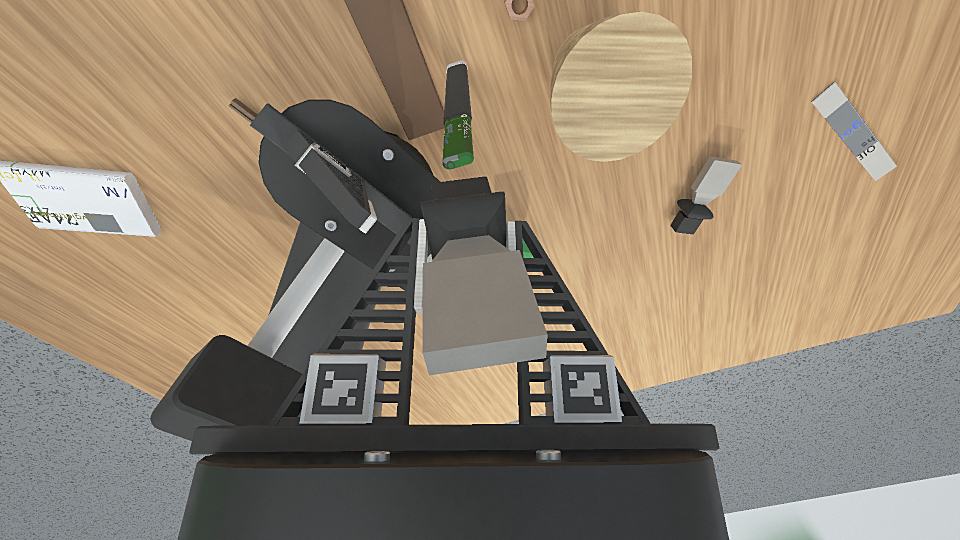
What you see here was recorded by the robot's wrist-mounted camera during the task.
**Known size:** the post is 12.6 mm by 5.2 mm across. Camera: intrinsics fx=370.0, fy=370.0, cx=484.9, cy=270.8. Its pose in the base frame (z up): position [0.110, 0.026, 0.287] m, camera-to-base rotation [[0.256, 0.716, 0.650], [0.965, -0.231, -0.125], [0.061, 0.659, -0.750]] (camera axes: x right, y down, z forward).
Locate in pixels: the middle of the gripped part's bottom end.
[461, 194]
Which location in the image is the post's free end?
[458, 162]
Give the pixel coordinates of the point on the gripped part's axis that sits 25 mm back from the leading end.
[467, 234]
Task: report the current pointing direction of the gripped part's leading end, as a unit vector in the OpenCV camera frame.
[-0.13, -0.64, 0.76]
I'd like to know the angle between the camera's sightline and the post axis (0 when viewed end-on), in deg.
25
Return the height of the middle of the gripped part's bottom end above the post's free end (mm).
20.5
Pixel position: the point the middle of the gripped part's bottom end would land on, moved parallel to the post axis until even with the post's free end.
[460, 168]
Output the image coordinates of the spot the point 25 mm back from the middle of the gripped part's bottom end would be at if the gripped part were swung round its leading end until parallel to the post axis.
[462, 236]
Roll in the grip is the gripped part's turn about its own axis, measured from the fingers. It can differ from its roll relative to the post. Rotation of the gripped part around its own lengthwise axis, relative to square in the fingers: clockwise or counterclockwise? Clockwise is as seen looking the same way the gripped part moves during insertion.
Counterclockwise
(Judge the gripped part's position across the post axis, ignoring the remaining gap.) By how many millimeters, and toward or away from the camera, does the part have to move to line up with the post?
2.6 mm toward the camera.
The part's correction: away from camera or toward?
Toward the camera.
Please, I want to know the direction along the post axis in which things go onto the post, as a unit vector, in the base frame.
[0.00, 0.00, -1.00]
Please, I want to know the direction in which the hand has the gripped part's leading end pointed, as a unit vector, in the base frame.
[0.00, -0.07, -1.00]
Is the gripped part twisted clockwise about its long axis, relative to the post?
Yes
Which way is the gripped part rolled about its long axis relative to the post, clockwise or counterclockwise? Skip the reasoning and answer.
Clockwise
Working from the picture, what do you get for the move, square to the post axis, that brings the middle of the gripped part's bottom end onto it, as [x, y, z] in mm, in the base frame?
[-2.8, -0.2, 0.0]
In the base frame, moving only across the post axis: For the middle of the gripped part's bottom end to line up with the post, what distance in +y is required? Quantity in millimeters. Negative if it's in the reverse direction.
-0.2
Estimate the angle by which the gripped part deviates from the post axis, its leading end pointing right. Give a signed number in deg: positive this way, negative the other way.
-4
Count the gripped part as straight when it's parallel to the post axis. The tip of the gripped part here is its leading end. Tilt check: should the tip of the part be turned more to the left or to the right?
right
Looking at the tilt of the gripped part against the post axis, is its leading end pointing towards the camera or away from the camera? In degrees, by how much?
1° away
